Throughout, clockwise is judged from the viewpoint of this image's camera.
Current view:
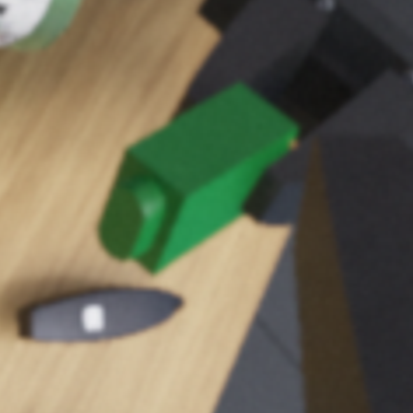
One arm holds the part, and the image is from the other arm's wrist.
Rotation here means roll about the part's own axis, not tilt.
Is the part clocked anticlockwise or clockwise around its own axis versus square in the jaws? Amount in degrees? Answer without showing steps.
anticlockwise, 6 degrees
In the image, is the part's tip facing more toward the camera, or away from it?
toward
